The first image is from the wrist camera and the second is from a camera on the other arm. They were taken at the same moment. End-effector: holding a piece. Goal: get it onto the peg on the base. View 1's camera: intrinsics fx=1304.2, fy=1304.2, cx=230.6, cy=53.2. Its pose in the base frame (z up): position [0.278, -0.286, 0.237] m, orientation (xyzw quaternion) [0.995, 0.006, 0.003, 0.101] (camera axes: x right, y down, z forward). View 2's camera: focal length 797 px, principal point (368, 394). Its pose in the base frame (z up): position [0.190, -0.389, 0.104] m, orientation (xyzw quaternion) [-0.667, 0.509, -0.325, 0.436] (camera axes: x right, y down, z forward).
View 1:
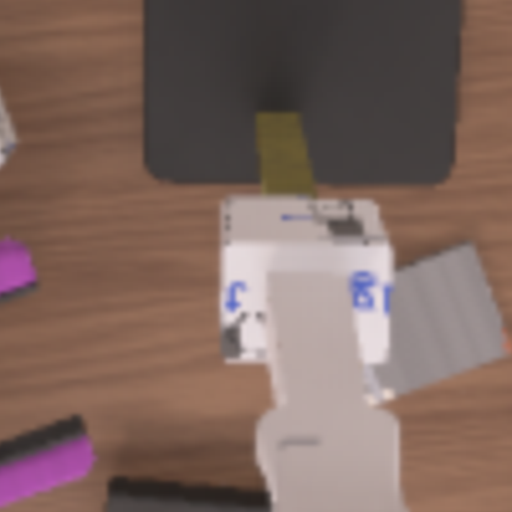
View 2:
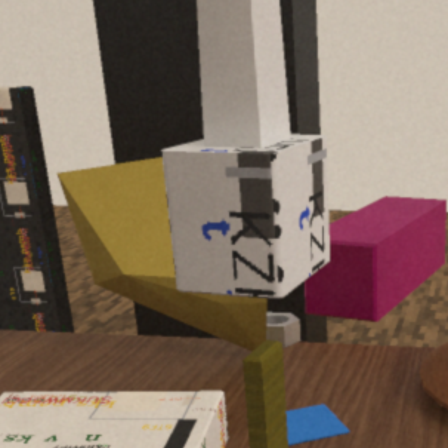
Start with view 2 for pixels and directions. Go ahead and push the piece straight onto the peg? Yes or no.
Yes. It's lined up and straight, so slide it straight on.
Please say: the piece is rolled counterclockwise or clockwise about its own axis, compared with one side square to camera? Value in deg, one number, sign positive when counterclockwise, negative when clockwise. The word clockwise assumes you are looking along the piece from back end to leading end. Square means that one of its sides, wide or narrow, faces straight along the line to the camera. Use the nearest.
-24.3
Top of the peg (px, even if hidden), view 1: (293, 225)
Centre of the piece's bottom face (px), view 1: (297, 251)
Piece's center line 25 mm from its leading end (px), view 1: (310, 330)
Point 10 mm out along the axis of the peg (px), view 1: (297, 250)
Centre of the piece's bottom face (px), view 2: (257, 275)
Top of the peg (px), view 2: (262, 348)
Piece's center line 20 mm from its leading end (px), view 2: (247, 120)
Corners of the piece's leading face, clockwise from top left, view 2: (173, 291), (238, 254), (332, 260), (281, 300)
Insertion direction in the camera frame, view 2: [0.01, 0.91, 0.41]
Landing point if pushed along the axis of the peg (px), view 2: (262, 348)
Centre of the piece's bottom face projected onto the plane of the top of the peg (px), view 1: (293, 225)
